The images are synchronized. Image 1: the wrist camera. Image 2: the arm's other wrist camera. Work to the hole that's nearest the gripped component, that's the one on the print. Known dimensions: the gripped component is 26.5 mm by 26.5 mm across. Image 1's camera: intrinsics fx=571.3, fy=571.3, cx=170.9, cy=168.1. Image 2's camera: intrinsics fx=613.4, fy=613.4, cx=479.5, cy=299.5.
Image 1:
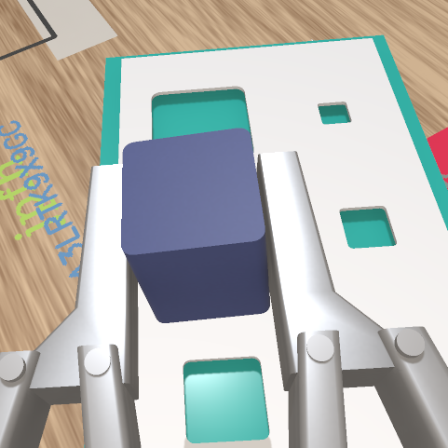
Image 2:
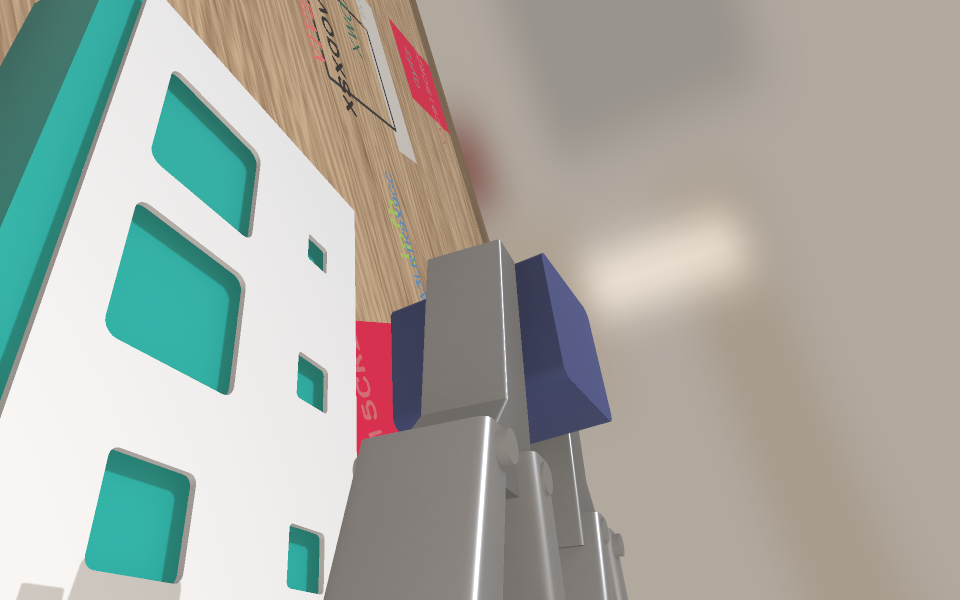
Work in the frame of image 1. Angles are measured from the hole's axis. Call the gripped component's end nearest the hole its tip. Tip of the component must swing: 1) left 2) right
1
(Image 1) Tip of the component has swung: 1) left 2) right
2
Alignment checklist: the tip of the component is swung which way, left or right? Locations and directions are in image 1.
right
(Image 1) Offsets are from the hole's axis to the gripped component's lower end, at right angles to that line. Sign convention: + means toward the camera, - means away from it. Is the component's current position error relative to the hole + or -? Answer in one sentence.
The error is -.
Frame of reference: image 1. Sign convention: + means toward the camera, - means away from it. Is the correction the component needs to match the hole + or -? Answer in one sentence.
The correction is +.
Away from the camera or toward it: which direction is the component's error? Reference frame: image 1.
Away from the camera.
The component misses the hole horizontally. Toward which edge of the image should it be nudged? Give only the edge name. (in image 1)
right
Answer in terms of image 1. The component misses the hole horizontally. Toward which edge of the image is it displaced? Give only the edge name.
left
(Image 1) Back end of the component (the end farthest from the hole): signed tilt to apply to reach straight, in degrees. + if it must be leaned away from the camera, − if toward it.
1.8°
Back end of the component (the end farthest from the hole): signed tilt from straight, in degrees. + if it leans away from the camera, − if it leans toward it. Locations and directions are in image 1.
-1.8°
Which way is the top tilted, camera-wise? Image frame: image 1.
Toward the camera.
